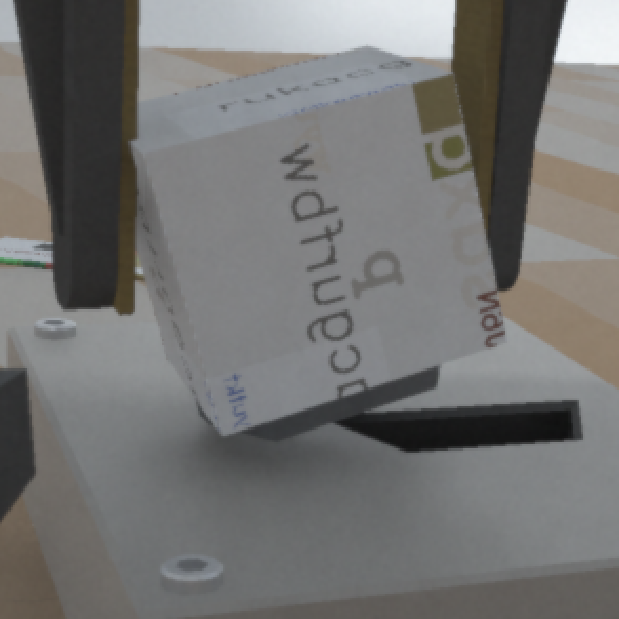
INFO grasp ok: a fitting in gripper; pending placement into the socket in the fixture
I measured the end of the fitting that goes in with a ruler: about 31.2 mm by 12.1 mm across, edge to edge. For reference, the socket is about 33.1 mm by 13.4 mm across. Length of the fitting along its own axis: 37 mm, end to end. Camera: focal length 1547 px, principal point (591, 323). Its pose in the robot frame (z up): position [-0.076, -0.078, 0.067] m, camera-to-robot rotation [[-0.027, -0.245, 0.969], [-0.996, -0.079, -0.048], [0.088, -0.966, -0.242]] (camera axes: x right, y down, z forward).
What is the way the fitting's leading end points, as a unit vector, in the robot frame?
[0.11, -0.26, -0.96]
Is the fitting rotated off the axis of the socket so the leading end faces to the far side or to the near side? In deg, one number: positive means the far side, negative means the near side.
5
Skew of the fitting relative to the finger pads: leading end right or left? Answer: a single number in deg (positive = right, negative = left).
16
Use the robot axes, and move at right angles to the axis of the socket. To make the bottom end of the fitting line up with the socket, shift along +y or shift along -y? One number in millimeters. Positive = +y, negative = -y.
-15
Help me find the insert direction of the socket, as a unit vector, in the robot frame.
[0.00, 0.00, -1.00]
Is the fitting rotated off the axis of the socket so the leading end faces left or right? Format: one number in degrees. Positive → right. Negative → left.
15
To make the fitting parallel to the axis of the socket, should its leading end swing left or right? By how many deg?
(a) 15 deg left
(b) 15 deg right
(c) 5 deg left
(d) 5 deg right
a
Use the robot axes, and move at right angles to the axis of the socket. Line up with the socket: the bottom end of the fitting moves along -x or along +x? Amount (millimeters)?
+x, 7 mm
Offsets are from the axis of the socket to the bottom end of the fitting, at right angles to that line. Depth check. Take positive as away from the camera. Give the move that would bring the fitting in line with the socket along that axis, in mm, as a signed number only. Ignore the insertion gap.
+6
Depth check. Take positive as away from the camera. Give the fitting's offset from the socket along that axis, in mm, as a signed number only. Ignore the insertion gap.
-6
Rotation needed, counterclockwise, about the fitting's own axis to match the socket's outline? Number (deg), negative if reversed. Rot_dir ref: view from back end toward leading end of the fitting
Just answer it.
1
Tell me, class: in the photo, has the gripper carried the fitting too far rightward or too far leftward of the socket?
It has carried it too far leftward.
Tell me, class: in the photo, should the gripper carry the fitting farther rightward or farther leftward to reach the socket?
It should carry it farther rightward.
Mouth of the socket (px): (473, 426)
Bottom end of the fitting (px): (343, 399)
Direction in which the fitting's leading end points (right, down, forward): [0.17, 0.92, 0.35]
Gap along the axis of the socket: 4 mm
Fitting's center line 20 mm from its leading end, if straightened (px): (351, 232)
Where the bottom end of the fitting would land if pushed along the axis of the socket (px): (341, 434)
